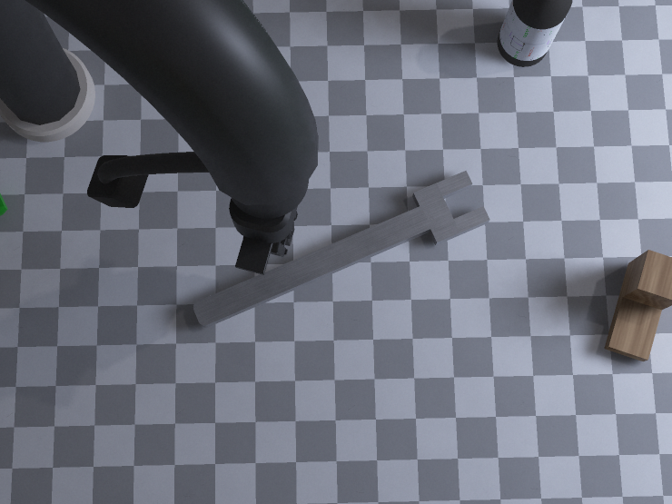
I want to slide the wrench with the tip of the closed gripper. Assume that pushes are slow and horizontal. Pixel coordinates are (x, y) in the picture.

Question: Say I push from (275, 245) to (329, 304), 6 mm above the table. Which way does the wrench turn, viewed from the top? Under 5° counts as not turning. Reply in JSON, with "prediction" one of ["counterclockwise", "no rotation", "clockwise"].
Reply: {"prediction": "counterclockwise"}
